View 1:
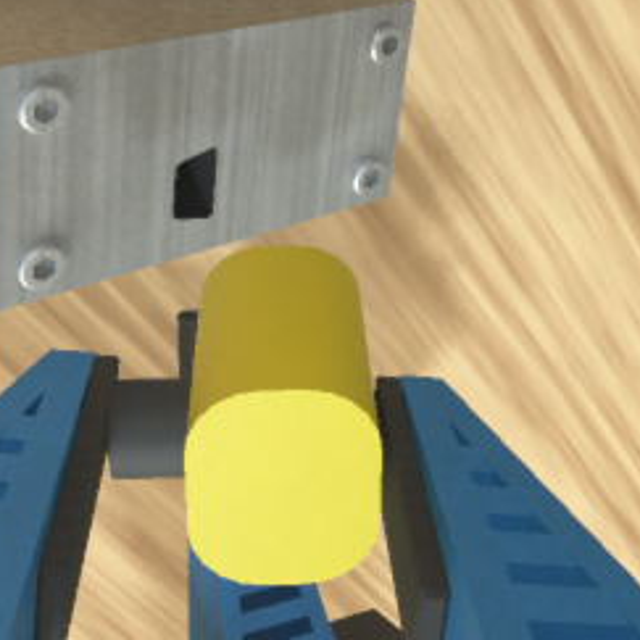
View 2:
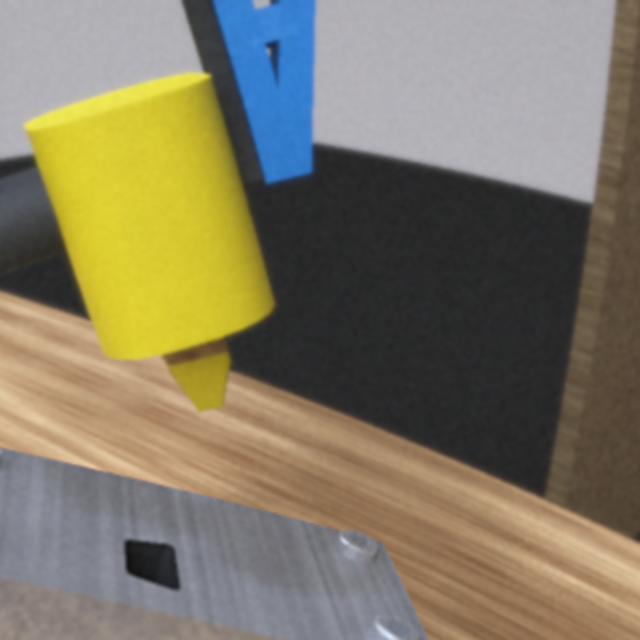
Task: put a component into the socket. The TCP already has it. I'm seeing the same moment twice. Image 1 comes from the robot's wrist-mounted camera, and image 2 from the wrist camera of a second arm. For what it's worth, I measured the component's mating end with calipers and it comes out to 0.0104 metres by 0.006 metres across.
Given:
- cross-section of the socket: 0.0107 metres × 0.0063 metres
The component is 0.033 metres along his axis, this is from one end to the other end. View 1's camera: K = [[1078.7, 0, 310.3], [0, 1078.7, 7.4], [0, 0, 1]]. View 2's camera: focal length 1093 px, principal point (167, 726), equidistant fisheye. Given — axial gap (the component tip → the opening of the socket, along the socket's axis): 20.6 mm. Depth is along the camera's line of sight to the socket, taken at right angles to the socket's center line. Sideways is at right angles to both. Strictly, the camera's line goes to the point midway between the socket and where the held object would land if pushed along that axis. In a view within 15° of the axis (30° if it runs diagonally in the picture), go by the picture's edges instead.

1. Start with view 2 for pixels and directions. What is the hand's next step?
Tilt the component's rear end 33° to the right and 6° further from the camera, pivoting on its tip. Turn it 5° clockwise, as seen from its rear end. Shift the component 2 mm further from the camera. Then guide it straight in.
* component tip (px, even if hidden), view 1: (279, 280)
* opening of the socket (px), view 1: (194, 187)
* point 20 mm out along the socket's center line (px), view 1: (278, 265)
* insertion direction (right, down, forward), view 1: [-0.57, -0.34, 0.75]
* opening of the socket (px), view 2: (151, 561)
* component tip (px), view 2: (207, 403)
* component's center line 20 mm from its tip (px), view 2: (152, 222)
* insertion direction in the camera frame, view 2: [-0.29, 0.76, 0.58]
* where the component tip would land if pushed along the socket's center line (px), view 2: (151, 568)
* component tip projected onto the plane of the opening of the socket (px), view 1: (193, 198)
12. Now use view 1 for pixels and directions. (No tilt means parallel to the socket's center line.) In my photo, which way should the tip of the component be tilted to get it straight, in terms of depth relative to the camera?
Toward the camera
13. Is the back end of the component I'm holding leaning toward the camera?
Yes.
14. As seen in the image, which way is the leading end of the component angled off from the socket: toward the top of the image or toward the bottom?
top
